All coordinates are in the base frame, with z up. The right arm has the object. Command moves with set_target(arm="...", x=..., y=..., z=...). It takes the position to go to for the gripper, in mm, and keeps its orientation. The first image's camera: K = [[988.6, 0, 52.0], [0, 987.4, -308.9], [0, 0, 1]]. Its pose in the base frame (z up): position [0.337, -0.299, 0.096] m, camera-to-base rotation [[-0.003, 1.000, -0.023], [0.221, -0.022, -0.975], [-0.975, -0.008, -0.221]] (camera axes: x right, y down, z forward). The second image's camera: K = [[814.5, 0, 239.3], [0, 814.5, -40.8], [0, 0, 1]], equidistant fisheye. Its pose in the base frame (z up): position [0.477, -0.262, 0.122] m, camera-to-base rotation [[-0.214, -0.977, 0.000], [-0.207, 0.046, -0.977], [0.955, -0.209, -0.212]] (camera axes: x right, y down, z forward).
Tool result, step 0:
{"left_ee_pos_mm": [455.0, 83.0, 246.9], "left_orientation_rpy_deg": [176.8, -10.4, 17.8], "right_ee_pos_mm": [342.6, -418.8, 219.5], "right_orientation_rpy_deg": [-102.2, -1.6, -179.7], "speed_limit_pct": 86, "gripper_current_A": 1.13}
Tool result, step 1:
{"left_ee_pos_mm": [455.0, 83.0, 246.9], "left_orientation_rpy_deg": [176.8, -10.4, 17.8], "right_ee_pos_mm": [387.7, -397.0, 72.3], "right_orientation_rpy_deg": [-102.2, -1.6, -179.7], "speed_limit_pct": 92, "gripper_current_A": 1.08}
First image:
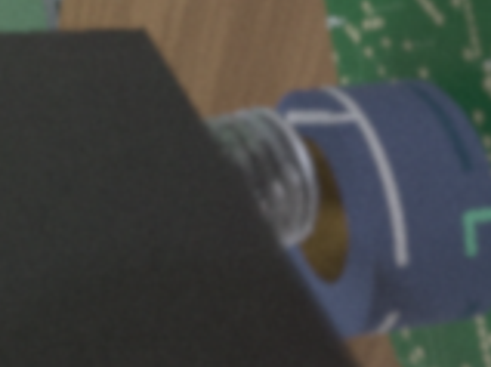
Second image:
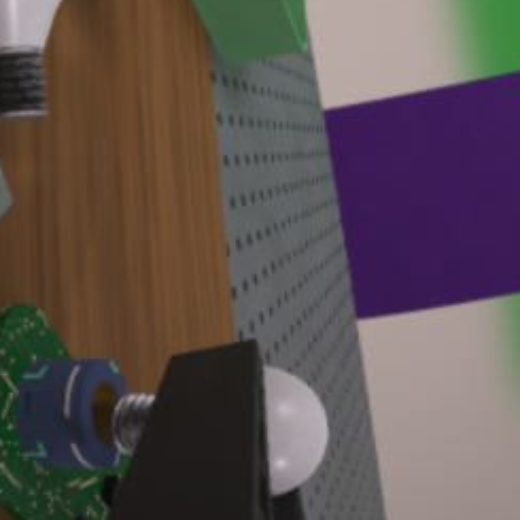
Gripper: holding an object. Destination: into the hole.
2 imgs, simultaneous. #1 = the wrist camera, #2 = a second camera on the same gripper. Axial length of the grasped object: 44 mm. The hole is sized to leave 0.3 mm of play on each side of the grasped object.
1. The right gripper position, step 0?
[342.6, -418.8, 219.5]
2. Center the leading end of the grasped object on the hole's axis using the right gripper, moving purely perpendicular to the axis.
set_target(arm="right", x=391.4, y=-395.7, z=72.3)
